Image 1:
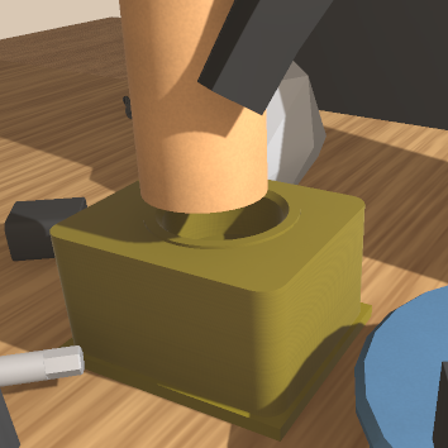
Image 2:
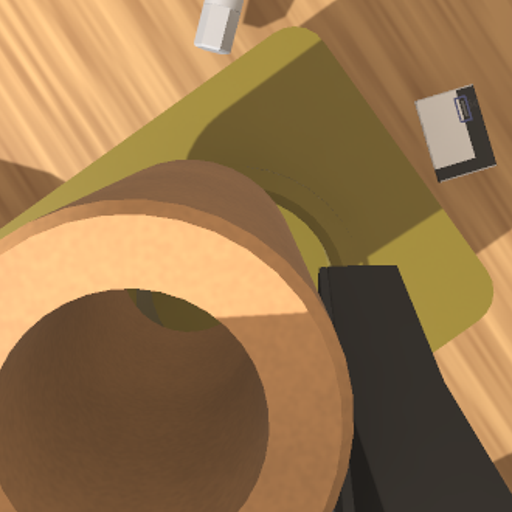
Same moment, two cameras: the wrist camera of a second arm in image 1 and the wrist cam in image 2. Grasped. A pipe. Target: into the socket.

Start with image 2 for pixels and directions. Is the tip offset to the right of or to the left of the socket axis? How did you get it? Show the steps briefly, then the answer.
Tip at [188, 266], socket at [235, 297]
Gap along the axis ≈ 11.3 mm
Pushed straight in, it lands at [195, 256]
Its miss has a component of 40.0 px to the left
Scale that way ≈ 5.38 px/mm
Offset = 40.0 / 5.38 = 7.4 mm
Answer: Left

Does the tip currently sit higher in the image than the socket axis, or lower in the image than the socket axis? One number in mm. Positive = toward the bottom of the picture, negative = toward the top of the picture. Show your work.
Tip at [188, 266], socket at [235, 297]
Gap along the axis ≈ 11.3 mm
Pushed straight in, it lands at [195, 256]
Its miss has a component of 41.3 px toward the top of the picture
Scale that way ≈ 5.37 px/mm
Offset = 41.3 / 5.37 = 7.7 mm
Answer: -7.7

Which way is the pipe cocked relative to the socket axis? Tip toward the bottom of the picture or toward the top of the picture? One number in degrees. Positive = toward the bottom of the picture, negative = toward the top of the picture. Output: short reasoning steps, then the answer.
Tip at [188, 266]
50 mm back along its center line: [152, 364]
If it were straight, that would be at [134, 349]
The difference has a component of 14.7 px toward the bottom of the picture
At about 9.86 px/mm, that's 14.7 / 9.86 = 1.5 mm
Its rear end leans asin(1.5 / 50) = 2° that way, so its tip points toward the top of the picture
Answer: -2

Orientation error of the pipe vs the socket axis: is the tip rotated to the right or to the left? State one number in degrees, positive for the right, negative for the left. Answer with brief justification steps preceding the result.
Tip at [188, 266]
50 mm back along its center line: [152, 364]
If it were straight, that would be at [134, 349]
The difference has a component of 17.9 px to the right
At about 9.89 px/mm, that's 17.9 / 9.89 = 1.8 mm
Its rear end leans asin(1.8 / 50) = 2° that way, so its tip points to the left
Answer: -2
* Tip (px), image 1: [205, 189]
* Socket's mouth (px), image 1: [222, 209]
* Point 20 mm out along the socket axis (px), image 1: [218, 148]
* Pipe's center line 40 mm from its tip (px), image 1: [195, 46]
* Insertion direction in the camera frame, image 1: [0.00, 0.87, 0.49]
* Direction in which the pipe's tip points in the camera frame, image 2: [-0.03, -0.04, 1.00]
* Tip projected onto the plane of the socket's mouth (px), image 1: [207, 224]
